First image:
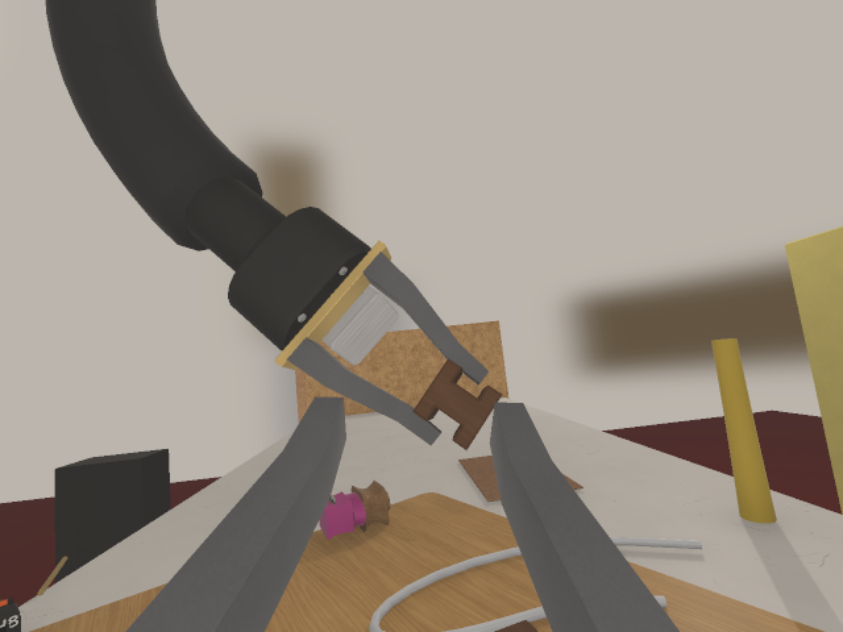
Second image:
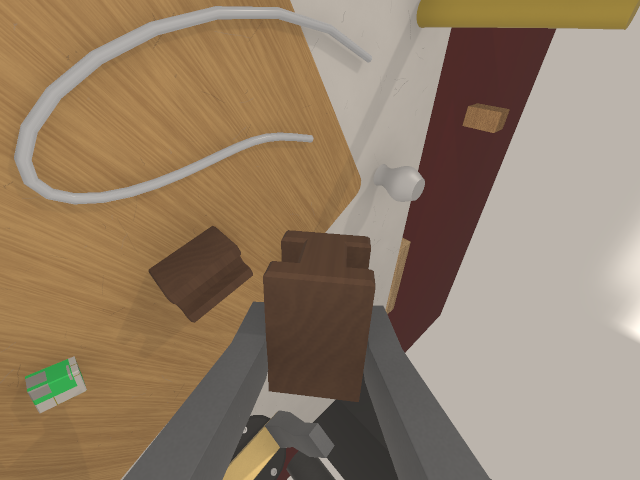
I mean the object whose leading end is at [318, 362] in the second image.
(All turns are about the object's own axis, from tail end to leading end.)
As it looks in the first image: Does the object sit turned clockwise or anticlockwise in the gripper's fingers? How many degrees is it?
4.7 degrees anticlockwise
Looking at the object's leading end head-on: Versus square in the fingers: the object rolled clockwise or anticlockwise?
anticlockwise
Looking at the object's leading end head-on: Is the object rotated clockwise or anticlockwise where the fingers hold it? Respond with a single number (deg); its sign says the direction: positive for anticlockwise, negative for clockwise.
4.7
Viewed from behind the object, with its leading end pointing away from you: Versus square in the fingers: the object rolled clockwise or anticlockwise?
clockwise
